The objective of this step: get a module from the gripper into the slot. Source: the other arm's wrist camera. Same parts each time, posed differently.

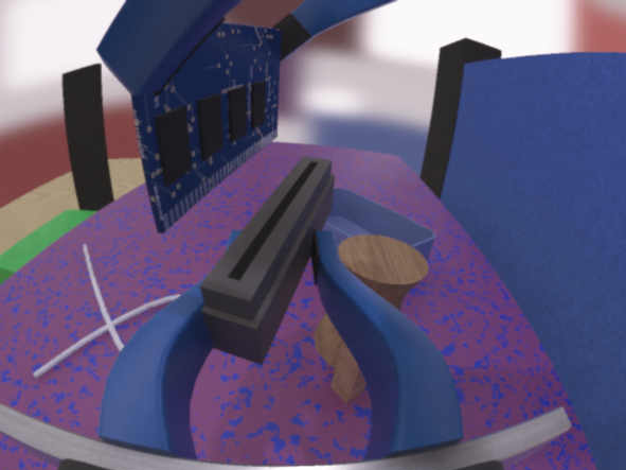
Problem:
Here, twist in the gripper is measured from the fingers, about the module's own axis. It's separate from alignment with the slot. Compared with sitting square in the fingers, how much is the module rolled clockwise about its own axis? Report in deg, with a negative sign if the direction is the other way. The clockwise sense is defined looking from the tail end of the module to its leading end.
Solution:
+5

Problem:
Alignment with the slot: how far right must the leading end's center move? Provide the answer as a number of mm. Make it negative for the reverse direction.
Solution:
+15

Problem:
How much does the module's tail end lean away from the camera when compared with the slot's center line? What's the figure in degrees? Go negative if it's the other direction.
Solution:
0

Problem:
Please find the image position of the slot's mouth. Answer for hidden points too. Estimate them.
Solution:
(285, 202)

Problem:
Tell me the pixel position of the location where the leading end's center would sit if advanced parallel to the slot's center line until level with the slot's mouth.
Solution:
(237, 201)

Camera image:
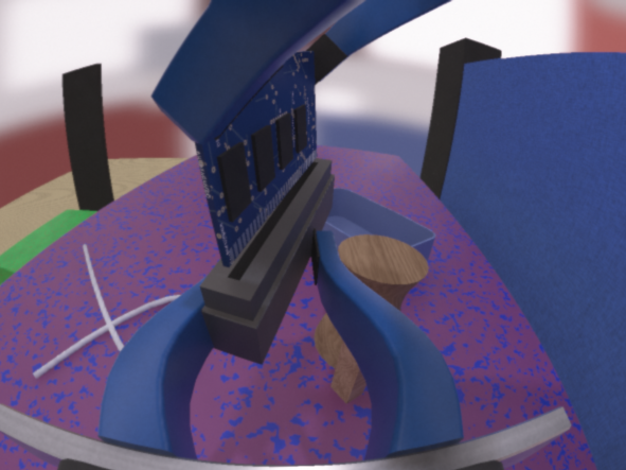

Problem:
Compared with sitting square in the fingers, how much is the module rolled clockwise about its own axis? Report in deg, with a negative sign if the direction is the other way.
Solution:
+3

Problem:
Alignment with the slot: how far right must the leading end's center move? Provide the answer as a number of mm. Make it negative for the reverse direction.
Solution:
+1

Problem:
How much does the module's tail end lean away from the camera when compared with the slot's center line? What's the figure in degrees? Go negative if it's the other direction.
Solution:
+1

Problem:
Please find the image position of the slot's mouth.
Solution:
(285, 202)

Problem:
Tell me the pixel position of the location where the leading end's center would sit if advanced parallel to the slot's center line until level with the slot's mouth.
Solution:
(283, 202)

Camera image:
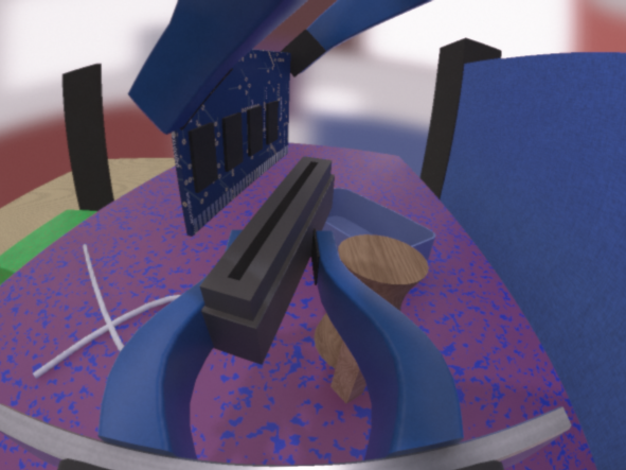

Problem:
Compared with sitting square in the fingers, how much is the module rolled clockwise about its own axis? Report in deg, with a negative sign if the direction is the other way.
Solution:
0

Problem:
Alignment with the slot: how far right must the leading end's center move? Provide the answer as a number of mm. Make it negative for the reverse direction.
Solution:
+11

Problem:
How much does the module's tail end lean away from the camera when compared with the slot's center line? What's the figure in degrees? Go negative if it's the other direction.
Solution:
+3

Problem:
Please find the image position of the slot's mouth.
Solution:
(285, 202)

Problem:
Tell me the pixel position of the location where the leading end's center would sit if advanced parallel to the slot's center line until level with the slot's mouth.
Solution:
(251, 192)
